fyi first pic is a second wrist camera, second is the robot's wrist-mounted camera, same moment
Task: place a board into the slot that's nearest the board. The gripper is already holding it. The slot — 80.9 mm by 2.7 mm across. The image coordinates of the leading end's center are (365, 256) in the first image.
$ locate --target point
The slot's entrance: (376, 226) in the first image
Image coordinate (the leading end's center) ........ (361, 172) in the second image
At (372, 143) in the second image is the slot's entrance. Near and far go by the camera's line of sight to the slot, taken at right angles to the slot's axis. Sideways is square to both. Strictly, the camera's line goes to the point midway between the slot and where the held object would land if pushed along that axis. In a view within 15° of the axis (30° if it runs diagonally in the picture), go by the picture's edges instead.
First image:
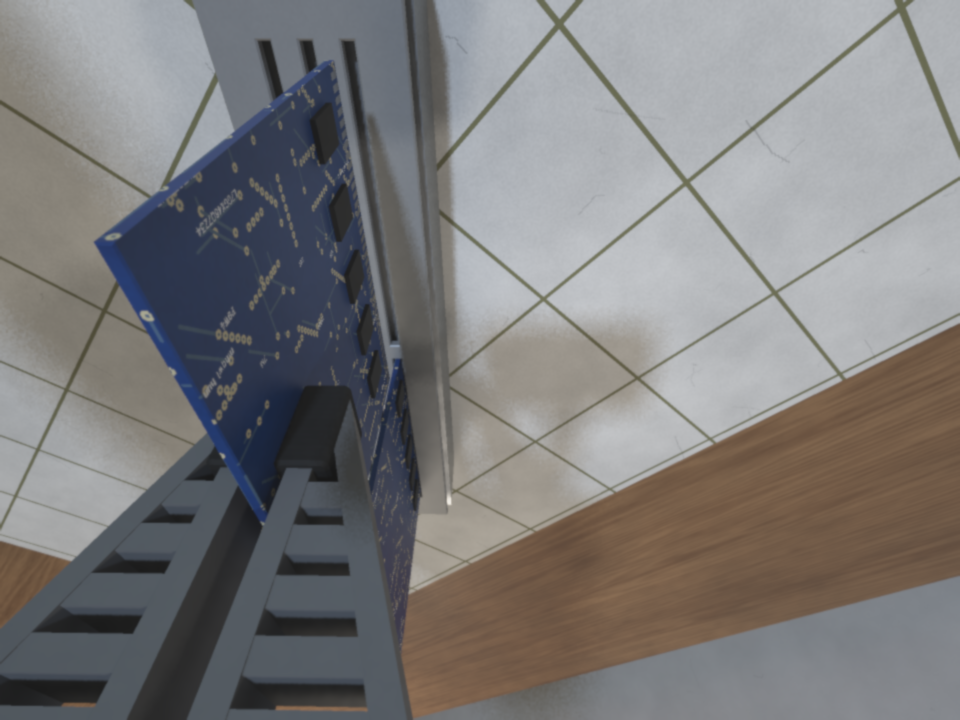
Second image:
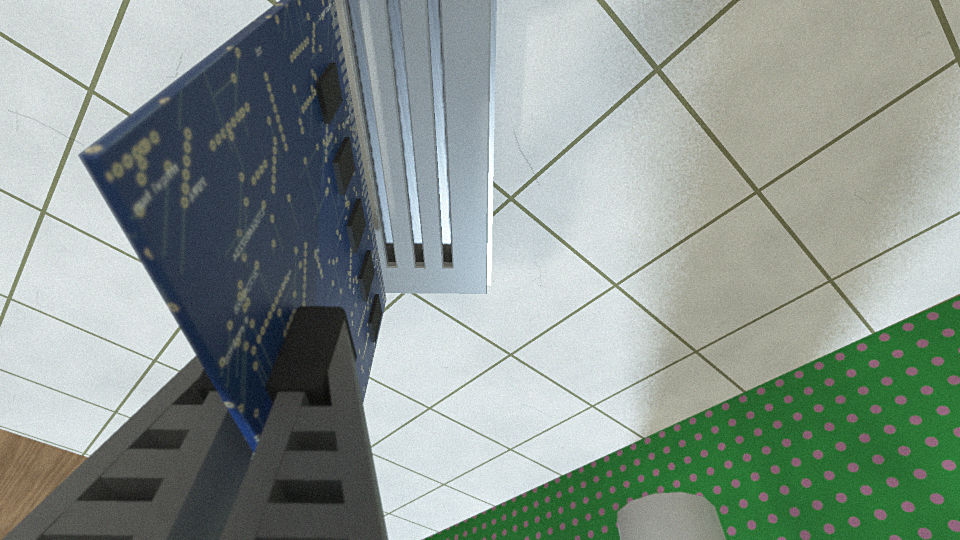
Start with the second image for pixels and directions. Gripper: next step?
It's lined up and straight, so guide it straight in.
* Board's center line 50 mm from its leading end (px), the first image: (305, 415)
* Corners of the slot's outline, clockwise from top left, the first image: (341, 45), (354, 45), (398, 343), (390, 343)
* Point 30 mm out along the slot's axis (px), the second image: (347, 210)
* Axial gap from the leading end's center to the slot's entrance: 15 mm
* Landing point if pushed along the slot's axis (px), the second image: (372, 143)
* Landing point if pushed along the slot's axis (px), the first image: (376, 227)
